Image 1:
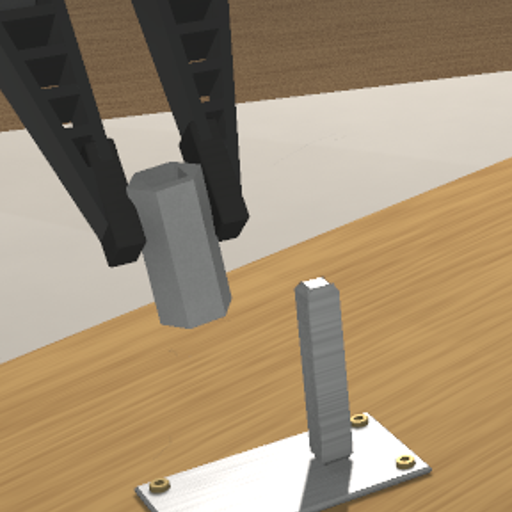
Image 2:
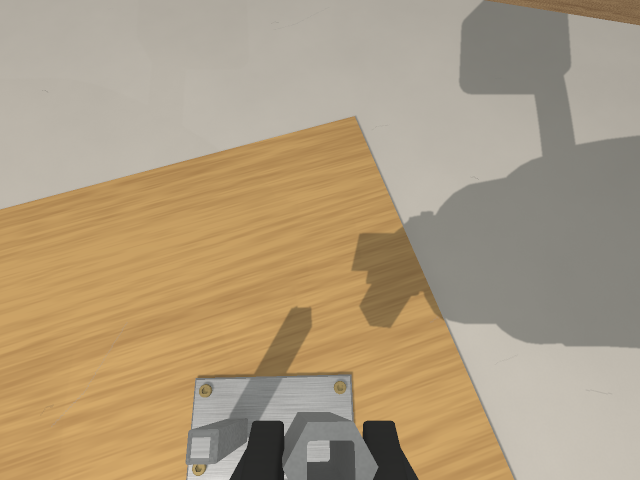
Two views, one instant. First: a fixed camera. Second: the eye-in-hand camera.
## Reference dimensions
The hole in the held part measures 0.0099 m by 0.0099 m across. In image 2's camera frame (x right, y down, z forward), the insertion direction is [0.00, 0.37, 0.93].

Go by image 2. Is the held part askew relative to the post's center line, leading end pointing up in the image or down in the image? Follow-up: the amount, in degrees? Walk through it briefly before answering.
Leading end at (313, 442)
30 mm back along its center line: (325, 460)
If it were straight, that would be at (311, 459)
The difference has a component of 0.4 px down in the image
At about 5.06 px/mm, that's 0.4 / 5.06 = 0.1 mm
Its rear end leans asin(0.1 / 30) = 0° that way
Answer: 0°
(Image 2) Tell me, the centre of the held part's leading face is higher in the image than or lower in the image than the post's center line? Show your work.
Leading end at (313, 442), post at (200, 447)
Gap along the axis ≈ 1.2 mm
Pushed straight on, it lands at (313, 442)
Its miss has a component of 5.1 px up in the image
Scale that way ≈ 3.75 px/mm
Offset = 5.1 / 3.75 = 1.4 mm
Answer: Higher
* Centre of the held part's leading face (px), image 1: (196, 312)
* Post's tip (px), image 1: (316, 283)
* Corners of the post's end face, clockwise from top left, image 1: (297, 282), (323, 275), (335, 284), (308, 291)
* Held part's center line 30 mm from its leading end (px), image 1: (171, 209)
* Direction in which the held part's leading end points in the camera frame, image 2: [-0.11, 0.36, 0.92]
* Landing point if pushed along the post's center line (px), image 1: (197, 316)
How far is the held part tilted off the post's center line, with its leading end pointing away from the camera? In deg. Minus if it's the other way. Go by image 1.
2
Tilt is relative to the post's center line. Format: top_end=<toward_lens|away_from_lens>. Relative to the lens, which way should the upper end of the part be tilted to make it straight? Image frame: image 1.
top_end=away_from_lens
